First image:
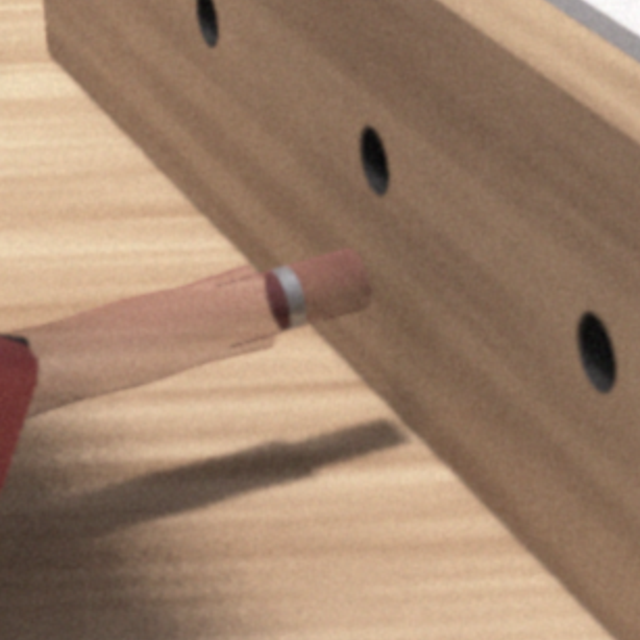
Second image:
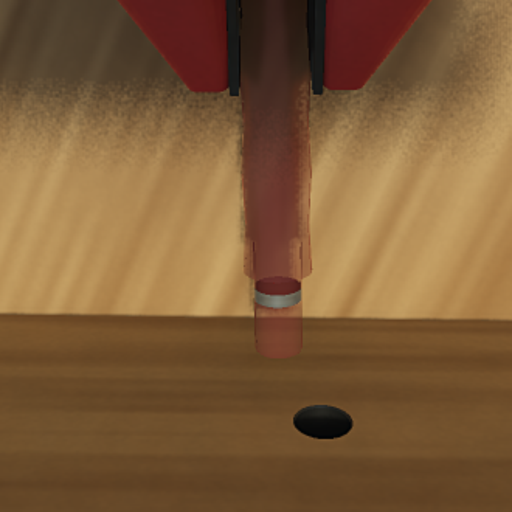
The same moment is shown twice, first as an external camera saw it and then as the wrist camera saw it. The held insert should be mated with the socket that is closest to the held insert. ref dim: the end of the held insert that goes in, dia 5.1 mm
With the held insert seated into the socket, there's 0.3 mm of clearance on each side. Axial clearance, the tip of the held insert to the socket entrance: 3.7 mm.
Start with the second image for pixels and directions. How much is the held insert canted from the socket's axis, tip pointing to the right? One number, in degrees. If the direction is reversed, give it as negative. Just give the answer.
2

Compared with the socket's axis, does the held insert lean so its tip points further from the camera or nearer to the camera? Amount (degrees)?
nearer, 2 degrees

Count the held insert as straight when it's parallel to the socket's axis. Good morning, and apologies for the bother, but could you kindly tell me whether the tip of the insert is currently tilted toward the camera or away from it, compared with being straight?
Toward

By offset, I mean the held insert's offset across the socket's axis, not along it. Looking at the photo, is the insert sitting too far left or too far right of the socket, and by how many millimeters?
Too far left, 4.8 mm

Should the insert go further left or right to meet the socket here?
right

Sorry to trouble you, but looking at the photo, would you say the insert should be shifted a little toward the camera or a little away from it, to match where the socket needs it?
toward

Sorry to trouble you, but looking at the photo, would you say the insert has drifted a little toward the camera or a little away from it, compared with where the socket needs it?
away

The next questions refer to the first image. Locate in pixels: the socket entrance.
(374, 161)

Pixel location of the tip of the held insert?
(358, 278)

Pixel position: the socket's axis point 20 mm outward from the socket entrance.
(143, 208)

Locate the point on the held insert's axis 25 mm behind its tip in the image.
(67, 360)

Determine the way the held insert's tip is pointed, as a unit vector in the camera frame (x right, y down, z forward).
[0.86, -0.25, 0.44]

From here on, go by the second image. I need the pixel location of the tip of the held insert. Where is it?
(278, 348)

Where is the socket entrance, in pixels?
(322, 421)

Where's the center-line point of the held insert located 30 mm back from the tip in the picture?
(275, 75)

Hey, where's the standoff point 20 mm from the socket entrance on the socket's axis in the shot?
(329, 236)

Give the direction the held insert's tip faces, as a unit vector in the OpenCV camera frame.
[0.02, 0.98, 0.21]

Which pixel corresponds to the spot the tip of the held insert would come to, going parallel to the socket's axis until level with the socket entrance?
(278, 378)

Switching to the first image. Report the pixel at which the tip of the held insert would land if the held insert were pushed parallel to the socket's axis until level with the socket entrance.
(399, 268)
